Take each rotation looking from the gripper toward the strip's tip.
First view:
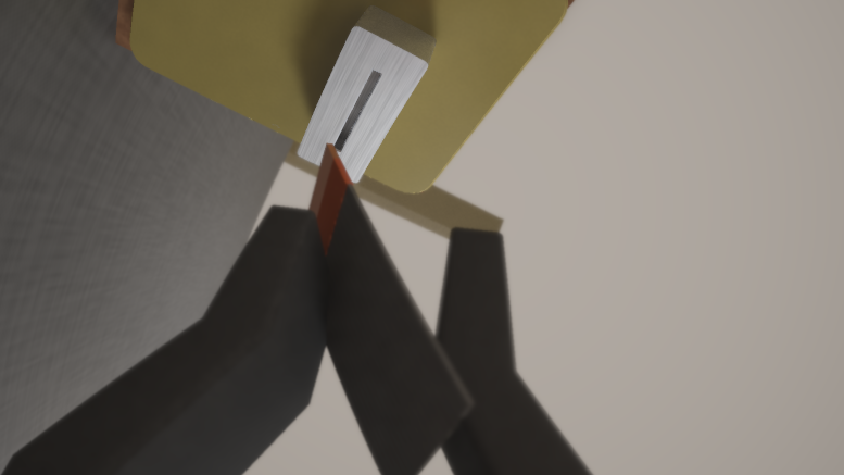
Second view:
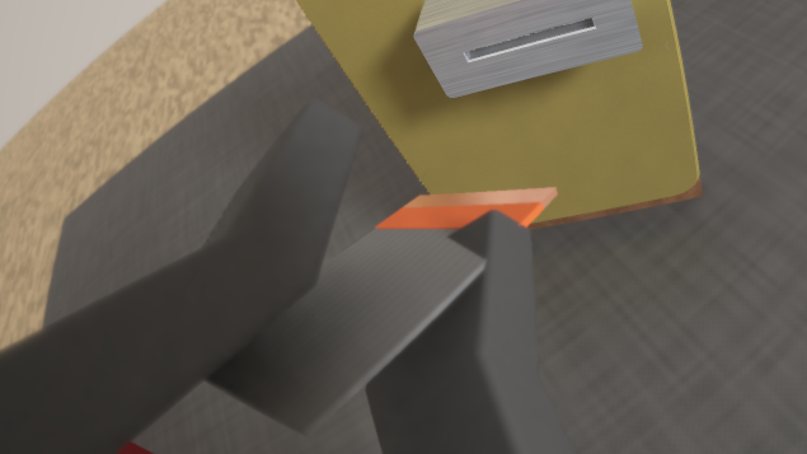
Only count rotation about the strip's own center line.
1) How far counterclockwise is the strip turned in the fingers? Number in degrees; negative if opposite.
-21
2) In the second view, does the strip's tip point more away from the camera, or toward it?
away
